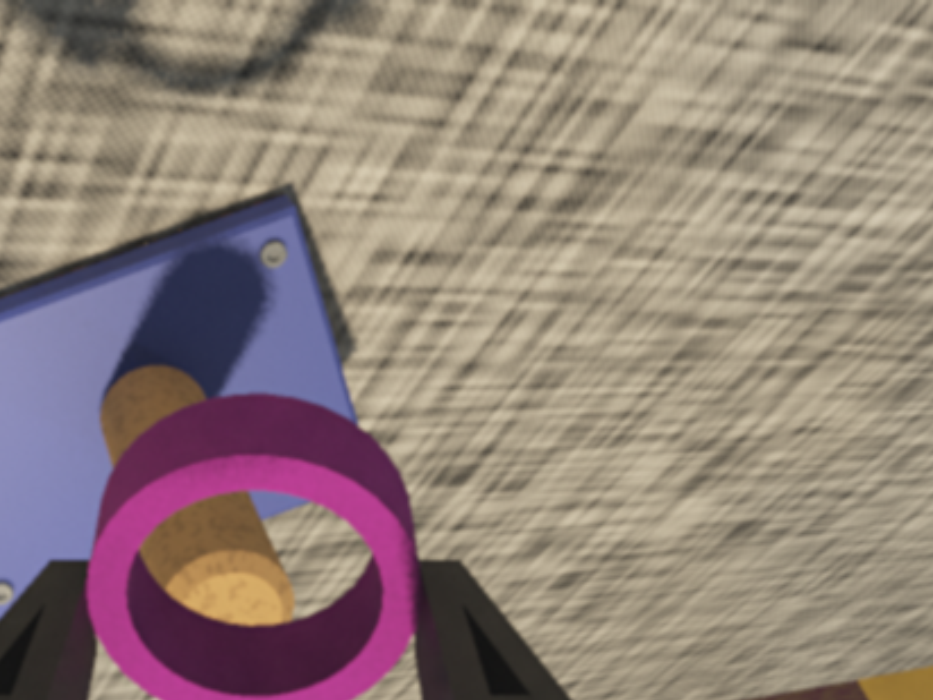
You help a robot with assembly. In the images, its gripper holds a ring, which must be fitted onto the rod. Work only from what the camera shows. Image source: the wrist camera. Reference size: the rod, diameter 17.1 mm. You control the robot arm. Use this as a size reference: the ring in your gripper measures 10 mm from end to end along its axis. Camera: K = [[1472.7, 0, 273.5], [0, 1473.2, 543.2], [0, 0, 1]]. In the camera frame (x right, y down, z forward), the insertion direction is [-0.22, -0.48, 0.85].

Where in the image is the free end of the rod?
x=229, y=619
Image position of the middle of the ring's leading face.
x=256, y=529
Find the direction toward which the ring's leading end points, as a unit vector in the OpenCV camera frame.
[0.00, -0.57, 0.82]
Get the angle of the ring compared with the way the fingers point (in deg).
10.6°
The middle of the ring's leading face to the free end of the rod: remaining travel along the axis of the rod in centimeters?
3.7 cm
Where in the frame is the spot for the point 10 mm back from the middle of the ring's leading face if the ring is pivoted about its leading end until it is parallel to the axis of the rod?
x=281, y=586
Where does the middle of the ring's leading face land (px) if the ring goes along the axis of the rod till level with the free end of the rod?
x=185, y=371
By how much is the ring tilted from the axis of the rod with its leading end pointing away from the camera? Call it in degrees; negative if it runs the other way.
-1.0
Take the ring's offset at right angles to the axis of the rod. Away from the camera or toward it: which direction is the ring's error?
Toward the camera.
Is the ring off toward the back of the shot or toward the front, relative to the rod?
Toward the front
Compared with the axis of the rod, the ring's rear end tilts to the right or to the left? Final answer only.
Left
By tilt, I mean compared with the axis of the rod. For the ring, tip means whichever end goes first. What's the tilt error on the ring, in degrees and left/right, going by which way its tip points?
13.7° right
